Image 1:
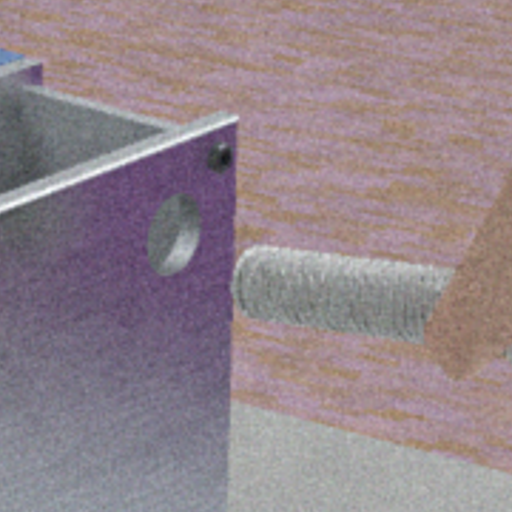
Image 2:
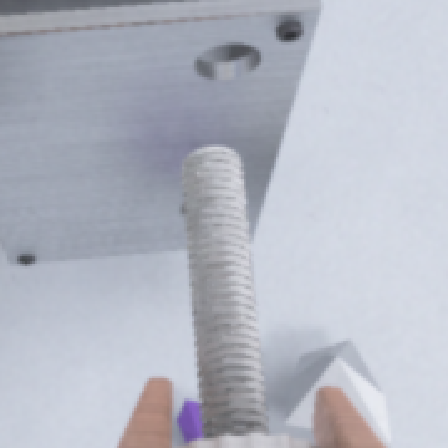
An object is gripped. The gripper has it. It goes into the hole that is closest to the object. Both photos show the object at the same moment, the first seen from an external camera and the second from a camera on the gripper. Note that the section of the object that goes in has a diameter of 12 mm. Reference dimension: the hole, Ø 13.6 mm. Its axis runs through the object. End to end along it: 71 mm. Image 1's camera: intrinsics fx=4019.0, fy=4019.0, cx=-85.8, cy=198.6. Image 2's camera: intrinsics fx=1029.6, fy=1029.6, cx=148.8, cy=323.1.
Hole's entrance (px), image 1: x=174, y=234
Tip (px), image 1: x=255, y=282
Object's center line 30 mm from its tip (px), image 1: x=405, y=302
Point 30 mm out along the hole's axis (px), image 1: x=324, y=279
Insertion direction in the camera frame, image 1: [-0.74, -0.23, 0.64]
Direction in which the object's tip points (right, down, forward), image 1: [-0.69, -0.09, 0.72]
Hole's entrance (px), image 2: x=227, y=62
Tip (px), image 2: x=211, y=163
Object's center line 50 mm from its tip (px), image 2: x=232, y=405
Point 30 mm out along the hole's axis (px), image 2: x=246, y=202
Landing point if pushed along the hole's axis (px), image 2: x=199, y=67
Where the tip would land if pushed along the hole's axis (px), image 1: x=151, y=250

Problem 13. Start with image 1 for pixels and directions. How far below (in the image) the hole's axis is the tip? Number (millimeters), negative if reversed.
3.4

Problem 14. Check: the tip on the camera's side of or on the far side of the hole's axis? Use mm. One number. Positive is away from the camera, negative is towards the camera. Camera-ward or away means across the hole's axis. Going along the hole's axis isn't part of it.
-4.6

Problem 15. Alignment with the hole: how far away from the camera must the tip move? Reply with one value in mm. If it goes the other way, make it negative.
4.6

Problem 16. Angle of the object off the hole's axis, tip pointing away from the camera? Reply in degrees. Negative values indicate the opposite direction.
7

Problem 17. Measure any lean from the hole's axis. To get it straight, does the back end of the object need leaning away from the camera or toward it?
Away from the camera
